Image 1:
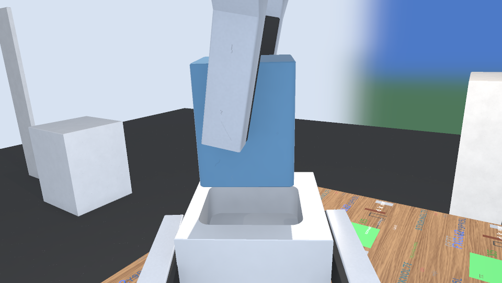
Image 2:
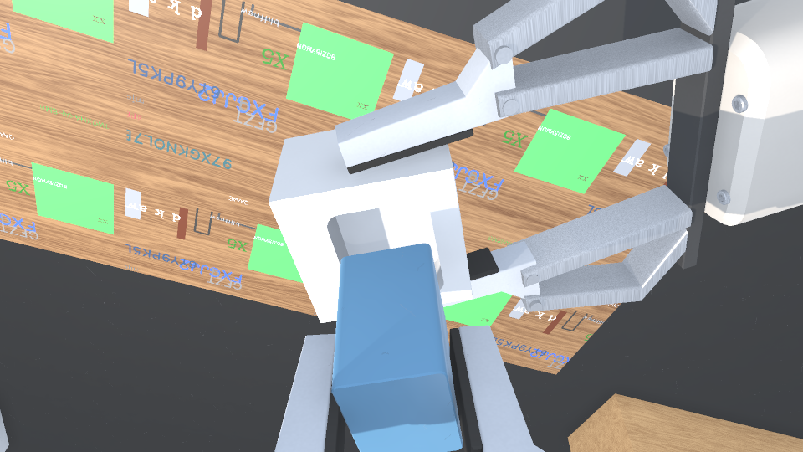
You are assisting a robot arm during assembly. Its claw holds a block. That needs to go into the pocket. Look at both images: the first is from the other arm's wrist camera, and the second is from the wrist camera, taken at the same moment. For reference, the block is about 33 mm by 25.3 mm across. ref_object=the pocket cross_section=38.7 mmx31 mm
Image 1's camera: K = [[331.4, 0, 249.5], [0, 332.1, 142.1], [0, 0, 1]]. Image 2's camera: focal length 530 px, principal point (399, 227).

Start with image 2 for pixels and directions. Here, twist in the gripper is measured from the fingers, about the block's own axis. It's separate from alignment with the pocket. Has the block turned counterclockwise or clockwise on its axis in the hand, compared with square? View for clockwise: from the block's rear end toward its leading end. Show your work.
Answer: Across its leading end, its midline runs from (353, 297) to (438, 283)
Square in the fingers, that would run from (352, 292) to (438, 288)
So it's rolled about 9° counterclockwise
So: counterclockwise

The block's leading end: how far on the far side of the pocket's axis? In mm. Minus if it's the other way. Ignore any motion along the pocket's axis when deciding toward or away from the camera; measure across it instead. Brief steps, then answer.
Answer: Image 2: leading end at (395, 290), pocket at (388, 256)
Image 1: leading end at (248, 172), pocket at (251, 202)
Let g be the gap along the axis, d the offset away from image 2's camera, and s the offset to the right in image 2
s ≈ 1.9 mm
In image 2 it looks 9.9 mm out along the axis: 0.67 g + 0.74 d - 0.01 s = 9.9
In image 1 it looks -0.9 mm across the axis (right is positive): -0.97 d - 0.23 s = -0.9
Solving: g = 14.3 mm, d = 0.5 mm
So: +0.5

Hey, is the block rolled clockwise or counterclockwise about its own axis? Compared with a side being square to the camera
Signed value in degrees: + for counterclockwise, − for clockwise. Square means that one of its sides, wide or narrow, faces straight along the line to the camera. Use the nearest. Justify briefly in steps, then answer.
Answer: Across its leading end, its midline runs from (353, 297) to (438, 283)
Square to the camera, that would run from (352, 292) to (438, 288)
So it's rolled about 9° counterclockwise
So: +9

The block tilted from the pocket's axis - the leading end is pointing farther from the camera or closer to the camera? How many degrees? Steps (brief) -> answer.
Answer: Leading end at (395, 290)
30 mm back along its center line: (399, 377)
If it were straight, that would be at (399, 377)
The difference has a component of 0.0 px farther from the camera
At about 2.42 px/mm, that's 0.0 / 2.42 = 0.0 mm
Its rear end leans asin(0.0 / 30) = 0° that way
So: 0°

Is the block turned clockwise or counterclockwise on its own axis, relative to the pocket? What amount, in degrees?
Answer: 0°

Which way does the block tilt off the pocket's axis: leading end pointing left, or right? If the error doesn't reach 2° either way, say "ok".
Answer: ok
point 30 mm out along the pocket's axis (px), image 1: (249, 131)
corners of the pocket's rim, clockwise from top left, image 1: (210, 185), (297, 185), (304, 225), (196, 224)
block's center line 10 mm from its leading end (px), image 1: (247, 147)
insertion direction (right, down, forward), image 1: [0.03, 0.94, 0.34]
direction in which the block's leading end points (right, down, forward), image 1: [0.03, 0.94, 0.33]
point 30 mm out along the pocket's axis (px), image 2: (390, 331)
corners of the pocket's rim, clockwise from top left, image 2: (323, 217), (427, 199), (445, 291), (355, 306)
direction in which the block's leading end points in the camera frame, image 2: [-0.04, -0.63, 0.78]
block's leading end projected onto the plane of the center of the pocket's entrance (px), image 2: (394, 257)
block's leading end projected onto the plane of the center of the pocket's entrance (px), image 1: (249, 205)
